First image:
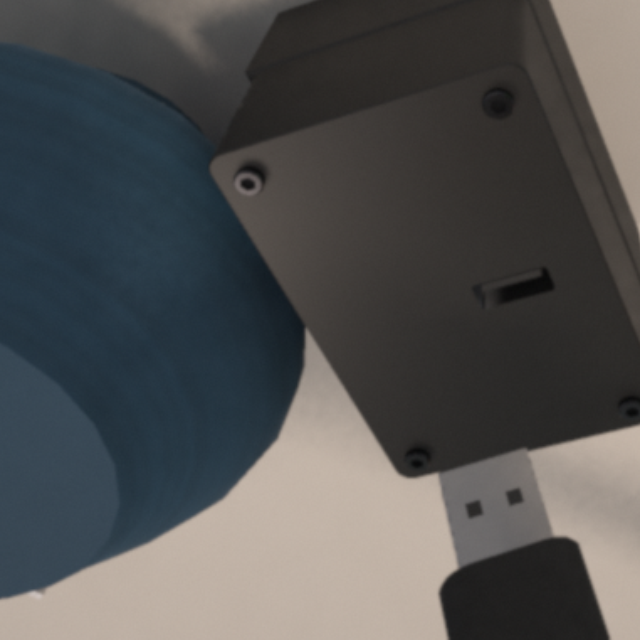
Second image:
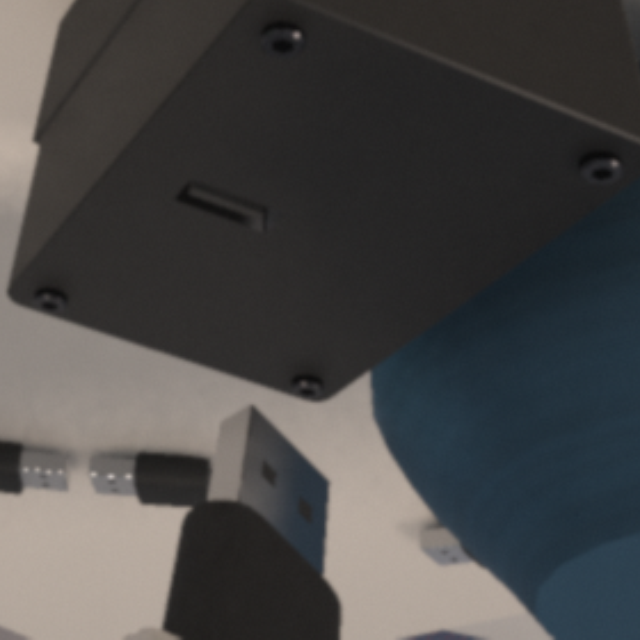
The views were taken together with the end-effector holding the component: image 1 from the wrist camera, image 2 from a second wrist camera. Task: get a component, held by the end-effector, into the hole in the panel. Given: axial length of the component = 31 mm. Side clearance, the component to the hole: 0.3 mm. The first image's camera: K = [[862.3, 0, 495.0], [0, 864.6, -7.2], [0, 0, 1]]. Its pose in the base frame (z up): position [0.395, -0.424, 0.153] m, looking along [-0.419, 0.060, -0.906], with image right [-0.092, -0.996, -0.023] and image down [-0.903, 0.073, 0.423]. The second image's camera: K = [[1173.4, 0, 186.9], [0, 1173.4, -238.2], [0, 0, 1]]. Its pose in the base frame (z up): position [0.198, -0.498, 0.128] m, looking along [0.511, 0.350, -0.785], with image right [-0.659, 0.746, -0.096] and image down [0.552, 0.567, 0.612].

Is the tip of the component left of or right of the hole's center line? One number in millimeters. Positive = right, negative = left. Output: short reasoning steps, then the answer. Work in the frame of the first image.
Tip at (483, 467), hole at (513, 288)
Gap along the axis ≈ 26.9 mm
Pushed straight in, it lands at (489, 312)
Its miss has a component of 23.8 px left
Scale that way ≈ 6.27 px/mm
Offset = 23.8 / 6.27 = 3.8 mm
Answer: -3.8
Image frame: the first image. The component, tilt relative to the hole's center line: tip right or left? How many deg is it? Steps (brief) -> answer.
Tip at (483, 467)
10 mm back along its center line: (504, 547)
If it were straight, that would be at (480, 542)
The difference has a component of 24.3 px right
At about 8.15 px/mm, that's 24.3 / 8.15 = 3.0 mm
Its back end leans asin(3.0 / 10) = 17° that way, so its tip points left
Answer: left, 17 degrees
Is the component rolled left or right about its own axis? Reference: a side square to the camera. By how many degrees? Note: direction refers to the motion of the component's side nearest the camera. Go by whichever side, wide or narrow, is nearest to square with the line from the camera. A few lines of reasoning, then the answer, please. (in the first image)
Across its tip, its midline runs from (438, 480) to (526, 454)
Square to the camera, that would run from (439, 482) to (526, 451)
So it's rolled about 6° right
Answer: right, 6 degrees
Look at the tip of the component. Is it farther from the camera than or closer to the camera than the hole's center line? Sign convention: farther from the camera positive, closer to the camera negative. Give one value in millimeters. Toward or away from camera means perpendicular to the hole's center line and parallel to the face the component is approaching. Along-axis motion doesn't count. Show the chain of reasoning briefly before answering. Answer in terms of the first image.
The first image: tip at (483, 467), hole at (513, 288)
The second image: tip at (275, 450), hole at (229, 206)
Let g be the gap along the axis, d the offset away from the first image's camera, and s the offset to the right in the first image
s ≈ -3.8 mm
In the first image it looks 22.5 mm out along the axis: 0.69 g + 0.72 d + 0.01 s = 22.5
In the second image it looks 22.5 mm out along the axis: 0.85 g - 0.36 d - 0.38 s = 22.5
Solving: g = 27.1 mm, d = 5.4 mm
Answer: 5.4
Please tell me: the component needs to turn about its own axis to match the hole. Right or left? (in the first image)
left
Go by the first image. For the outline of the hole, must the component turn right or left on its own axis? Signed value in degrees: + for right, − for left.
-18
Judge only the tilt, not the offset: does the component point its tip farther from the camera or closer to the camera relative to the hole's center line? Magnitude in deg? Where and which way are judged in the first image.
closer, 10 degrees
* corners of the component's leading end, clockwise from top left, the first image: (438, 471), (526, 445), (526, 462), (439, 488)
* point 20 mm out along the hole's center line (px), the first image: (512, 395)
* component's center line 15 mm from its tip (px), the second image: (258, 595)
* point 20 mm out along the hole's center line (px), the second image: (216, 377)
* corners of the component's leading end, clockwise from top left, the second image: (219, 420), (252, 401), (331, 480), (297, 498)
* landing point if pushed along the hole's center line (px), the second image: (283, 207)
